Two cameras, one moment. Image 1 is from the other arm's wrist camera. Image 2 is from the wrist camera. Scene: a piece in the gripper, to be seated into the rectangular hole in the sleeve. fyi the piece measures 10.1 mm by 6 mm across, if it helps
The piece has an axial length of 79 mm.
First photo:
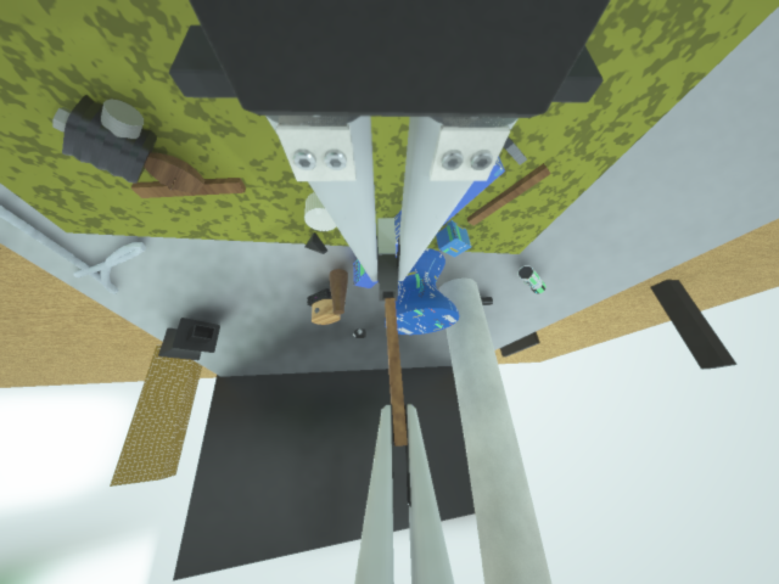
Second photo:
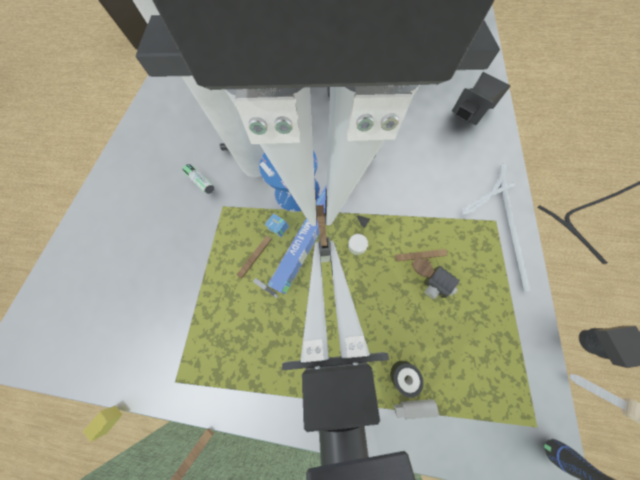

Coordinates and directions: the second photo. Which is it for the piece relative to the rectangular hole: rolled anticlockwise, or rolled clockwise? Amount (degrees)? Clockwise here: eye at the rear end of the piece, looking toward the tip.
Can't tell exactly from this view: probably between 12 degrees clockwise and 16 degrees anticlockwise. I'd look again from closer, or from another side.
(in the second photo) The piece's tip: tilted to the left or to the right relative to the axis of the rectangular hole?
right
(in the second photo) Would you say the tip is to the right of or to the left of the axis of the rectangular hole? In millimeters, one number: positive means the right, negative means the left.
-0.8
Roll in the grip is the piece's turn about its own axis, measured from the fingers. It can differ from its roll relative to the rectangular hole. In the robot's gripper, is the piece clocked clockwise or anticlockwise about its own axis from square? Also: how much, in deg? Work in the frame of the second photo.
Hard to tell from this view: probably between 21 degrees clockwise and 7 degrees anticlockwise. I'd look again from closer, or from another side.
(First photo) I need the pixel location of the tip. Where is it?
(389, 301)
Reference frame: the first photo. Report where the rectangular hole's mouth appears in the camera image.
(388, 295)
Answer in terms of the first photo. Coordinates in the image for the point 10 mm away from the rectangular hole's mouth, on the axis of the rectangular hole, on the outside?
(389, 310)
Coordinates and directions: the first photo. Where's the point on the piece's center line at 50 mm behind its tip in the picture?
(395, 383)
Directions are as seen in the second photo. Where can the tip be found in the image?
(323, 241)
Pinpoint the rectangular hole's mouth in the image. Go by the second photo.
(324, 243)
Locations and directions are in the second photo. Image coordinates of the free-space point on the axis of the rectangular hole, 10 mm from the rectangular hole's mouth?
(324, 240)
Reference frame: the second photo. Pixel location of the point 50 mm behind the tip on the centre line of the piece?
(322, 224)
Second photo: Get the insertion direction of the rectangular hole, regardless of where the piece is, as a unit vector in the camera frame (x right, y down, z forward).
[0.00, 0.34, 0.94]
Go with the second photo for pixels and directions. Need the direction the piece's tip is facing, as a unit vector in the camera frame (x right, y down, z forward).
[0.03, 0.32, 0.95]
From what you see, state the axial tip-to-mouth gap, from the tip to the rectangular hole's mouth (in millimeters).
3.5 mm
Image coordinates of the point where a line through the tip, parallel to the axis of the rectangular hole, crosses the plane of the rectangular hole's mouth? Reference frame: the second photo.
(323, 242)
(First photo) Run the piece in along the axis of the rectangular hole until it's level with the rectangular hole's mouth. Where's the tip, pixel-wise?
(389, 296)
